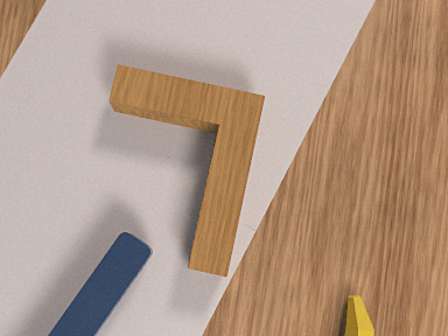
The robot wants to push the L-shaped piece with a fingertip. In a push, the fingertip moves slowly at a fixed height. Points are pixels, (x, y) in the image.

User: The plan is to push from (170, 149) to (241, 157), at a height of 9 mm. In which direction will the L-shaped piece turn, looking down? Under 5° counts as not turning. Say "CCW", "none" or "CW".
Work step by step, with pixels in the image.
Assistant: In the image, it goes mostly right.
The center of mass is at (203, 151).
The push's line passes through the center of mass.
Pushing right, through the center of mass, slides it with almost no turn.
Answer: none
